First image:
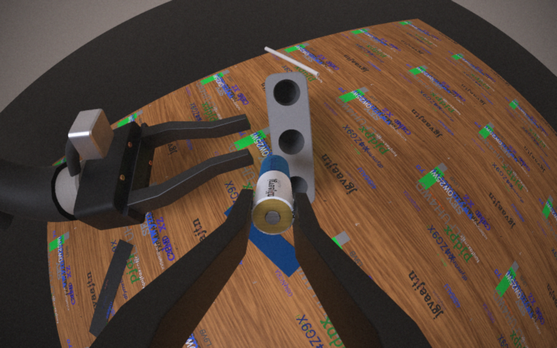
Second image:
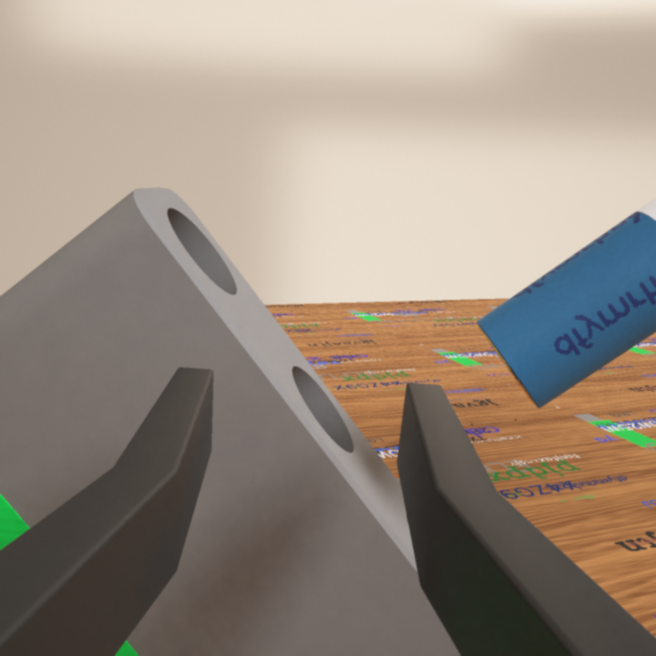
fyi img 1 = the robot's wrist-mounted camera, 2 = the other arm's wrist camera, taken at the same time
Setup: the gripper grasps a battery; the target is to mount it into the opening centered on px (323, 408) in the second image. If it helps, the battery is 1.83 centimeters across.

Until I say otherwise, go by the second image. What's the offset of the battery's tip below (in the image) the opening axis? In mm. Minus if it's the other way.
12.3

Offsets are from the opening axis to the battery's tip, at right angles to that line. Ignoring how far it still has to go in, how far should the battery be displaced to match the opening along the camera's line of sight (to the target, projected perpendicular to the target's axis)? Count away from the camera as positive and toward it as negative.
+10.6 mm

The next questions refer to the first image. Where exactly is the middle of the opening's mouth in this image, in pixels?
(291,142)

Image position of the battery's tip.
(274,168)

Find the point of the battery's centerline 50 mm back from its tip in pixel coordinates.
(273,201)

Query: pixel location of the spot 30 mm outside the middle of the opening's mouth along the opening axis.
(293,151)

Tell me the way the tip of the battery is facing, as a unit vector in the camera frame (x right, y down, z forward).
[0.00, -0.33, 0.94]

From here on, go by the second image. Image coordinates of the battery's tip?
(505,365)

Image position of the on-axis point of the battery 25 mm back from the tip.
(631,280)

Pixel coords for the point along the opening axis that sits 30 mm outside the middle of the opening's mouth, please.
(449,320)

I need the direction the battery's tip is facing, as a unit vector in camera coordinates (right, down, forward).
[-0.80, 0.58, 0.16]

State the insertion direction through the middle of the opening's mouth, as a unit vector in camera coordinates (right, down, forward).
[-0.80, 0.58, 0.16]

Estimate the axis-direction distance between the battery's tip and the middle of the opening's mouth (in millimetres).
33.5 mm

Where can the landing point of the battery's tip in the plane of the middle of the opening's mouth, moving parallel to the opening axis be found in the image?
(349,470)

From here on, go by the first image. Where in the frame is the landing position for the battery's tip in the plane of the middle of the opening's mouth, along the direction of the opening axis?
(275,155)
